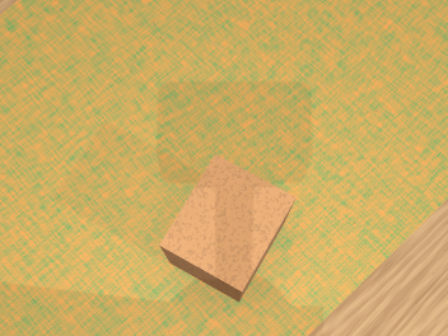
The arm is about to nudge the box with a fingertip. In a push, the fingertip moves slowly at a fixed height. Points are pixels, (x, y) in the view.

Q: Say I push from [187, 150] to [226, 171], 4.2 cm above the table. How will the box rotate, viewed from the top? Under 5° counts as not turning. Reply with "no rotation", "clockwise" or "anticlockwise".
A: clockwise
